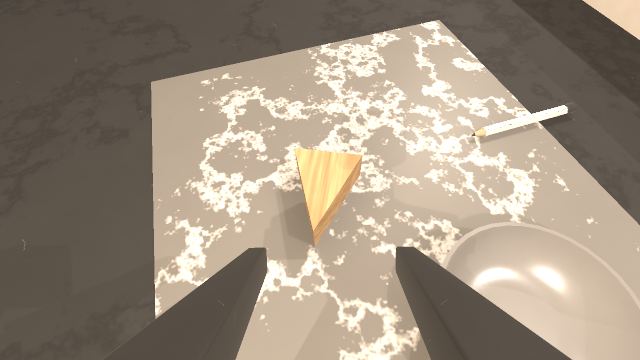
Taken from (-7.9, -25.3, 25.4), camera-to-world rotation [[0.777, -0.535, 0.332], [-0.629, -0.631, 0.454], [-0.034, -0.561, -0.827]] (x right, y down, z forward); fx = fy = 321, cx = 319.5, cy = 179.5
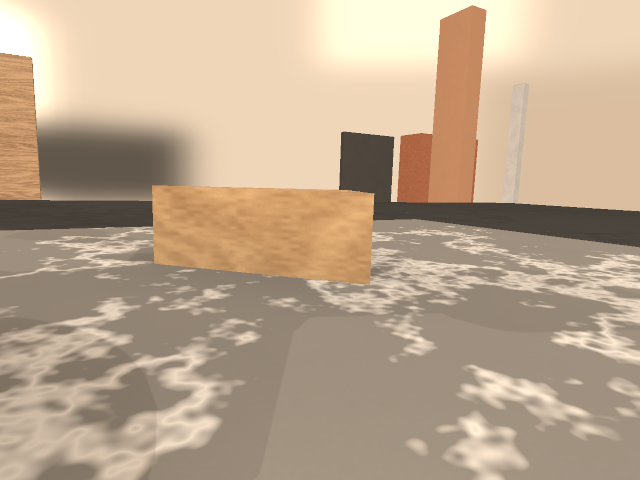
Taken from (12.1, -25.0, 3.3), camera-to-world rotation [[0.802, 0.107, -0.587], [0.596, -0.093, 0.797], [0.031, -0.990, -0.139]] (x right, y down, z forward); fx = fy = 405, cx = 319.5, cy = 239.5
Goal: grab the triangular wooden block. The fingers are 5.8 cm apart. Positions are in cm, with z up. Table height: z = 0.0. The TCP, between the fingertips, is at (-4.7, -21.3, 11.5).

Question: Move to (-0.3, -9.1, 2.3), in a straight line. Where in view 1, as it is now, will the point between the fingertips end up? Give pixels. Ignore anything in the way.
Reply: (282, 165)

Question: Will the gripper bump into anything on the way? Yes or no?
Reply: Yes

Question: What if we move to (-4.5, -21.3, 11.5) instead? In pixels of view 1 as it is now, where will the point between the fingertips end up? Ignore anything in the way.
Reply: (333, 257)

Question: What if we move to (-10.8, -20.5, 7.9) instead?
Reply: (225, 349)
